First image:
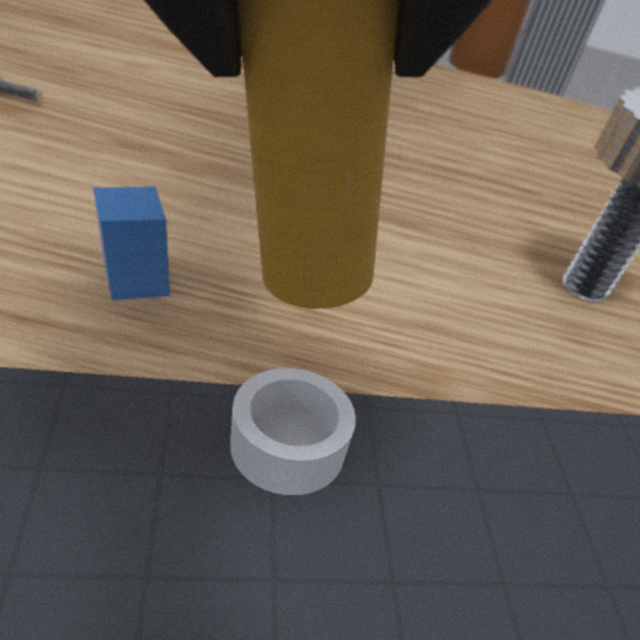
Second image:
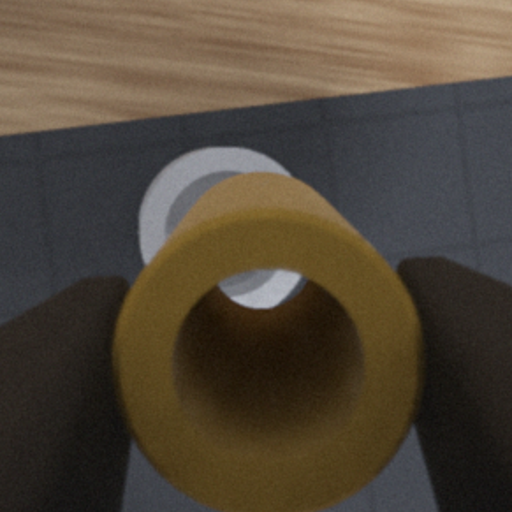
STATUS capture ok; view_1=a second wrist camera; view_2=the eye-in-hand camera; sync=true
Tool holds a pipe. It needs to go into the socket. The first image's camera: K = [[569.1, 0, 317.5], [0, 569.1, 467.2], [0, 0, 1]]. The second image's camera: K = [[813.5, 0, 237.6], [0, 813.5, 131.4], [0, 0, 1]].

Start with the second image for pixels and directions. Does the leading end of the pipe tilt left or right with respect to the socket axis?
Right

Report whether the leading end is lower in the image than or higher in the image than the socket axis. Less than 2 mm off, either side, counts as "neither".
neither

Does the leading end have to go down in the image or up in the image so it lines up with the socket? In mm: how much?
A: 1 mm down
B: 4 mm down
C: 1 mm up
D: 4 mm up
A

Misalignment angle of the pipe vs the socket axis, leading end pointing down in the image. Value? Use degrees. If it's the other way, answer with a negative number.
-1.4
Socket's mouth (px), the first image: (295, 411)
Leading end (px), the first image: (317, 273)
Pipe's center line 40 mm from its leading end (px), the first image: (317, 47)
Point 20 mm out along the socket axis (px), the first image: (306, 354)
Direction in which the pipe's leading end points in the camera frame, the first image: [0.00, 0.60, 0.80]
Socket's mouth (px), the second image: (227, 234)
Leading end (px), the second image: (261, 256)
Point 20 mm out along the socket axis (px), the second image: (243, 246)
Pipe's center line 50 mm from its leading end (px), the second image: (267, 357)
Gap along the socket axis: 41 mm
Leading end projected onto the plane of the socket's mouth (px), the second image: (223, 227)
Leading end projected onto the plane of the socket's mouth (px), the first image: (292, 407)
